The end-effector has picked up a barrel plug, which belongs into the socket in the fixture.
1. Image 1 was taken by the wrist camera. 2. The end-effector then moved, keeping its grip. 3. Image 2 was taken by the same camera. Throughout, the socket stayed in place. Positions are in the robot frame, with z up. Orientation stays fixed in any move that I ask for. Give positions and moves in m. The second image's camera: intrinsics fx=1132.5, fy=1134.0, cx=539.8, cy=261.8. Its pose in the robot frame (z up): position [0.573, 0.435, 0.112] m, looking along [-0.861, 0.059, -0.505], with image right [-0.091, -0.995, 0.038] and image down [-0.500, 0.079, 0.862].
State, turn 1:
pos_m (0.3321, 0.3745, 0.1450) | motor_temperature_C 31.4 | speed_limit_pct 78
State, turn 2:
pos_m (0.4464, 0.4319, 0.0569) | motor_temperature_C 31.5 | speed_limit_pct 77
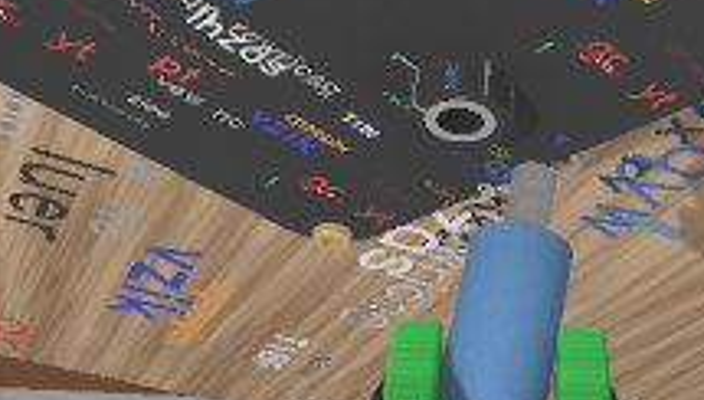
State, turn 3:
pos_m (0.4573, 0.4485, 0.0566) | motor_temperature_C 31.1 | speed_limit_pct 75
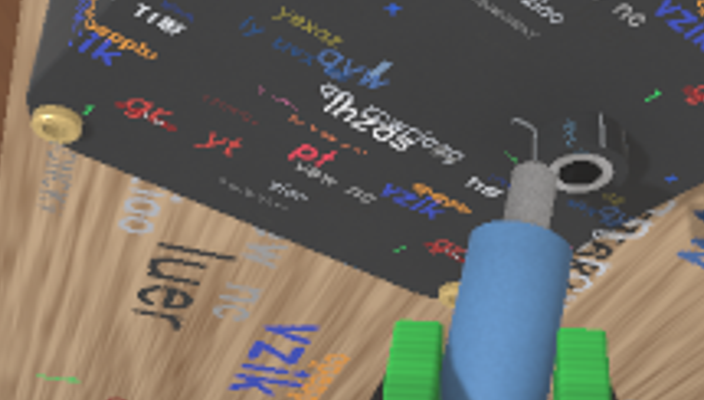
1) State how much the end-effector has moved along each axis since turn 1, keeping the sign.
(0.1252, 0.0740, -0.0884)
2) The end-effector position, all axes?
(0.4573, 0.4485, 0.0566)
